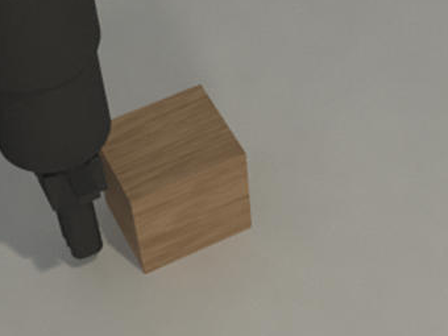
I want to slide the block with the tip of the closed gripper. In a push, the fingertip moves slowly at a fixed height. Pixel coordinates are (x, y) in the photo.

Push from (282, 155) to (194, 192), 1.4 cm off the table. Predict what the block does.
It slides along with almost no turn.
